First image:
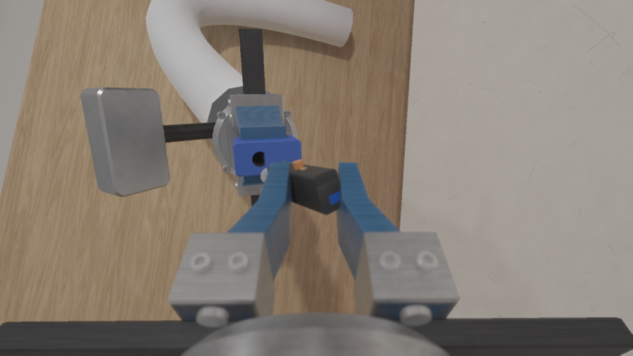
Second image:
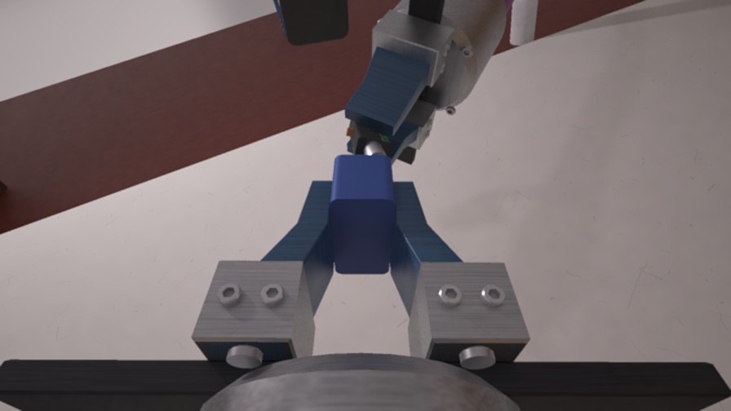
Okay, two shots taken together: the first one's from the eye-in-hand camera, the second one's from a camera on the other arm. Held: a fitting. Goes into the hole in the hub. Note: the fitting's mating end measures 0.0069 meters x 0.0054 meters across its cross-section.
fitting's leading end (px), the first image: x=268, y=175
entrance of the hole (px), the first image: x=260, y=159
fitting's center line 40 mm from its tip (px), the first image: x=318, y=189
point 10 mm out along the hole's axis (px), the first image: x=261, y=163
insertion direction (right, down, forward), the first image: [-0.26, -0.25, 0.93]
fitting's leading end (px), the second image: x=377, y=161
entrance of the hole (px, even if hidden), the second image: x=363, y=185
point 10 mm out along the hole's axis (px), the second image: x=363, y=164
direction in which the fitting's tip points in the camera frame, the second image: [0.11, 0.46, -0.88]
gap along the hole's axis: 14.2 mm
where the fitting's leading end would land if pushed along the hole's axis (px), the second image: x=378, y=190
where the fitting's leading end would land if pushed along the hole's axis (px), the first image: x=264, y=168
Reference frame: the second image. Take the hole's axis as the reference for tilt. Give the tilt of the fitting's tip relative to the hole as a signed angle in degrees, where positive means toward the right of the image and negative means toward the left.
+7°
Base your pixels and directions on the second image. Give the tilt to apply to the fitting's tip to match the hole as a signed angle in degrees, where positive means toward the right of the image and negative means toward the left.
-7°
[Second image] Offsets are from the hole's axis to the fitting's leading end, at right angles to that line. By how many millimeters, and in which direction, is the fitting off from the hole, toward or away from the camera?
2.1 mm away from the camera
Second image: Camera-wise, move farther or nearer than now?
Nearer
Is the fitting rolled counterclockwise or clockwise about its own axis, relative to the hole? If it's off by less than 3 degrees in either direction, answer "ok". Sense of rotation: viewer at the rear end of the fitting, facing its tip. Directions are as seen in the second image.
counterclockwise
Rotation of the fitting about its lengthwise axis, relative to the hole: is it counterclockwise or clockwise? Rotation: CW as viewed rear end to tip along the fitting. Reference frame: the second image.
counterclockwise
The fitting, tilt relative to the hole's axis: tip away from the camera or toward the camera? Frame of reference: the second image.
toward
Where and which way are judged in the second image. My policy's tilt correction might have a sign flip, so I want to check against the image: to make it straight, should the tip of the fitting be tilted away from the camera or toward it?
The tip should be tilted away from the camera.
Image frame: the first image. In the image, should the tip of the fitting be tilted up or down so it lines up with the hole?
up
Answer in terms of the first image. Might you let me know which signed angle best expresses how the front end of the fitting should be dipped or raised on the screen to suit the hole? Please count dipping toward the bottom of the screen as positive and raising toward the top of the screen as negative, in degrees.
-6°
